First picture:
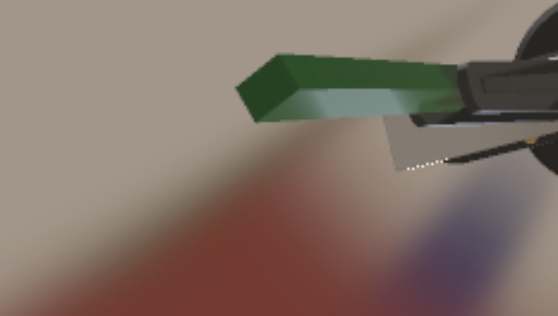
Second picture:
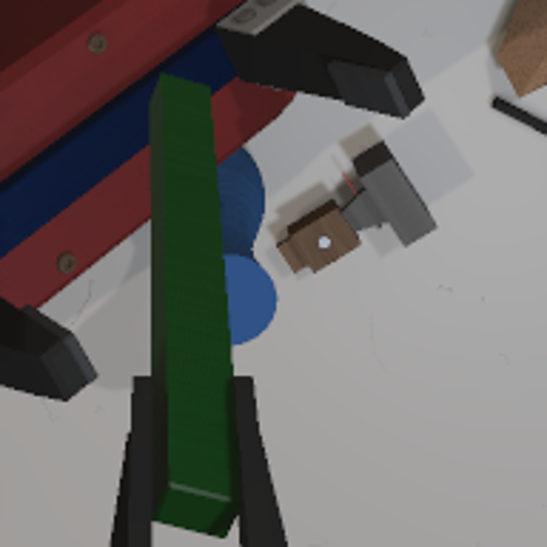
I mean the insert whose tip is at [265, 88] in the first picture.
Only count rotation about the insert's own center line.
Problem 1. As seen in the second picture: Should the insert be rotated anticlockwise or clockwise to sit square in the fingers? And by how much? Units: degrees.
19° anticlockwise
